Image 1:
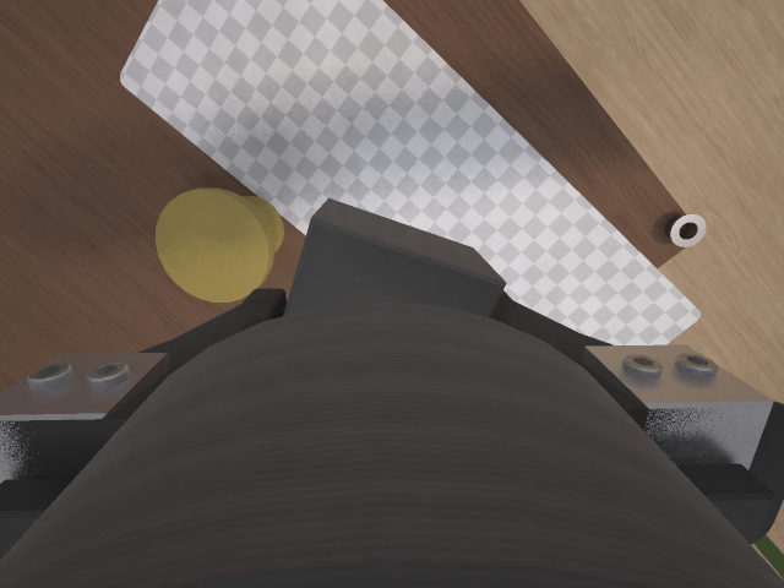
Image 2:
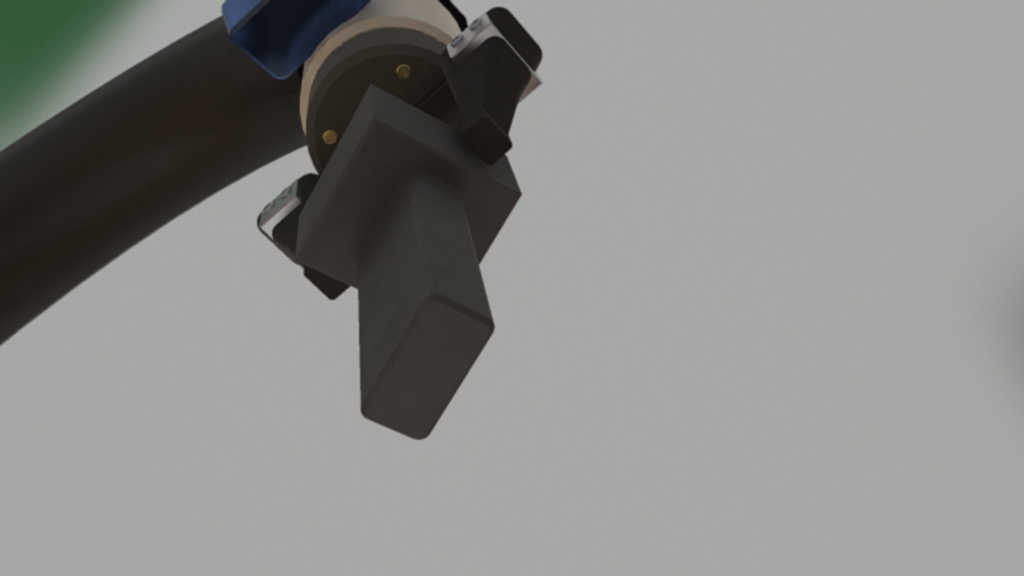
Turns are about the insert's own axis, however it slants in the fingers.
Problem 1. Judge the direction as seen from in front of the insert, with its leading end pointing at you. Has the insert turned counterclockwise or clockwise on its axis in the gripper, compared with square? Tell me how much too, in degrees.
counterclockwise, 19 degrees
